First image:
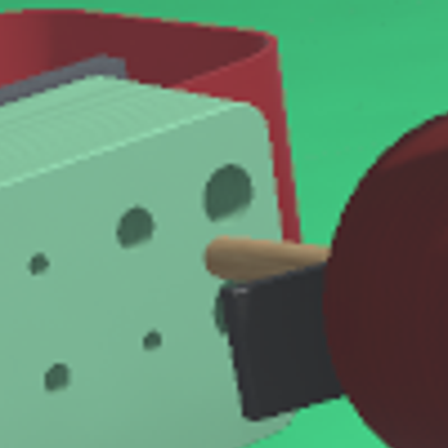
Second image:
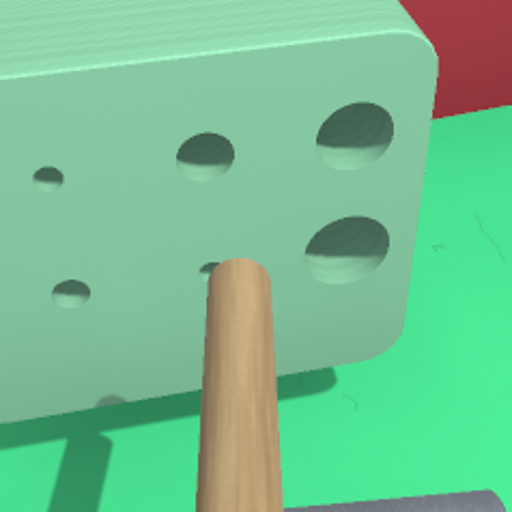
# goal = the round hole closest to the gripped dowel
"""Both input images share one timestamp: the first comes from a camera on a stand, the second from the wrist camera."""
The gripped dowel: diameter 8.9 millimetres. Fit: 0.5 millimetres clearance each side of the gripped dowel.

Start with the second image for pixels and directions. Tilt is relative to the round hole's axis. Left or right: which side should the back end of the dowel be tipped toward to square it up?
Right
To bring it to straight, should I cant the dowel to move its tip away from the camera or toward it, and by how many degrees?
Tip toward the camera, 12.0°
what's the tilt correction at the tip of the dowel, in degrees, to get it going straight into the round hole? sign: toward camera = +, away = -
+12.0°
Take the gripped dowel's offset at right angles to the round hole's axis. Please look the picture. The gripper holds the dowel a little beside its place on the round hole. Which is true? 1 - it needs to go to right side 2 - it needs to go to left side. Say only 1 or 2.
1
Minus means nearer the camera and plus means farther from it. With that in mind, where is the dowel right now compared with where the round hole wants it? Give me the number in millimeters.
+0.9 mm
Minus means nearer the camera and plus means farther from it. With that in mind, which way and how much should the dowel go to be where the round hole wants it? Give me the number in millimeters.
-0.9 mm
